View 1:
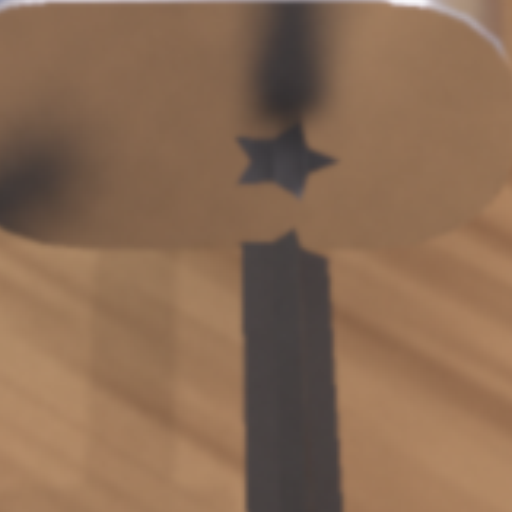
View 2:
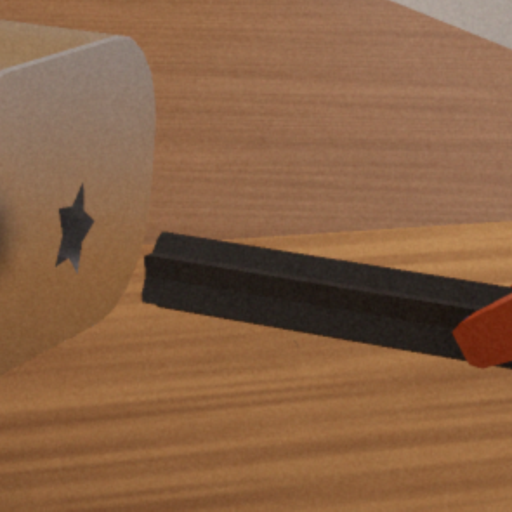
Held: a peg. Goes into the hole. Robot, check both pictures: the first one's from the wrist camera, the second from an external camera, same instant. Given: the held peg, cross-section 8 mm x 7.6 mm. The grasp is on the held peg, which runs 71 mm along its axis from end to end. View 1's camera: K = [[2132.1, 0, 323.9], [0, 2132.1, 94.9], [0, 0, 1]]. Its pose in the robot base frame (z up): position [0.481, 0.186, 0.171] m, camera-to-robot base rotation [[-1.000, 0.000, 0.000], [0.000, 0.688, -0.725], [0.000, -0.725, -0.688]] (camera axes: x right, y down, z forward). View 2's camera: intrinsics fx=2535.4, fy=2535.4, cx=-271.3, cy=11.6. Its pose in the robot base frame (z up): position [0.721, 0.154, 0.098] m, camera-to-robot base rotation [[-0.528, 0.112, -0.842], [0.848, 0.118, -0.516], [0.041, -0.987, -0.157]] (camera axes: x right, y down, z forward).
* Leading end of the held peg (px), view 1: (280, 255)
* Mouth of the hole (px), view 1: (282, 161)
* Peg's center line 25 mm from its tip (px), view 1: (289, 492)
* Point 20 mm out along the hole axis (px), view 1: (279, 334)
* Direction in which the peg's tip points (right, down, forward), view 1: [-0.04, -0.69, 0.73]
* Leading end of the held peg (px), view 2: (151, 271)
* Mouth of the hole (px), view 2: (74, 230)
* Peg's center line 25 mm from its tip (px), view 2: (397, 312)
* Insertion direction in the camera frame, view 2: [-0.85, -0.12, 0.52]
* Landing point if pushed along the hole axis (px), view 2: (71, 256)
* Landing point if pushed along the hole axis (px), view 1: (281, 182)

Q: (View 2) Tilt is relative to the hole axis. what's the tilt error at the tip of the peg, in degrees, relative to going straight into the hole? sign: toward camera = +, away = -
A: +2°
